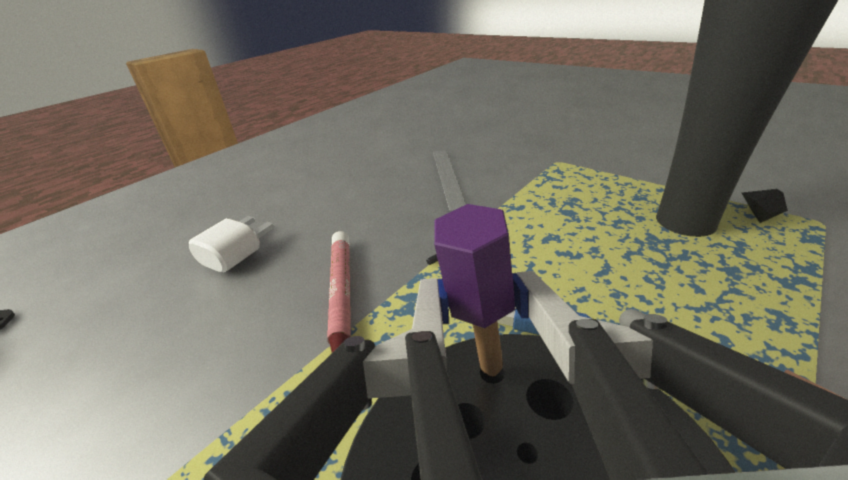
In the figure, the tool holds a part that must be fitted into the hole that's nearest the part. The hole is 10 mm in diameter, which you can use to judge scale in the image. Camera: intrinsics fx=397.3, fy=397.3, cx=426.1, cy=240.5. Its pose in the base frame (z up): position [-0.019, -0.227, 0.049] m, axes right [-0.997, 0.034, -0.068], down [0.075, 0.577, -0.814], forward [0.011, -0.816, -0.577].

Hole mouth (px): (492, 372)
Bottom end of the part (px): (492, 372)
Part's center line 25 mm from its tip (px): (486, 331)
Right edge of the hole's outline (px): (504, 374)
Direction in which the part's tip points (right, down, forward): [0.19, 0.77, 0.60]
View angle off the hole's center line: 36 deg
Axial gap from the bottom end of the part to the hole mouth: 2.0 mm
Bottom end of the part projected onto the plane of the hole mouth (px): (492, 375)
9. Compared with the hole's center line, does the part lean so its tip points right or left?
Right
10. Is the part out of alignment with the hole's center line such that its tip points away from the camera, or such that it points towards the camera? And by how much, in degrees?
4 deg away
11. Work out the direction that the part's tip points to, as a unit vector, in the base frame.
[-0.13, -0.04, -0.99]
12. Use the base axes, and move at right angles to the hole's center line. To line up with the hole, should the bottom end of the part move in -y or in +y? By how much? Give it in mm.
1.0 mm -y
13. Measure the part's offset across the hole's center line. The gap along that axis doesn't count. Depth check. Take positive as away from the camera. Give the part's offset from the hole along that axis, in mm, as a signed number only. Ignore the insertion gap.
-1.0
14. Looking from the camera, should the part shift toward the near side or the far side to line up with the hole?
Far side
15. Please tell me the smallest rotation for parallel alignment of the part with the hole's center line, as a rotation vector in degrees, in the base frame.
[2, -7, 0]
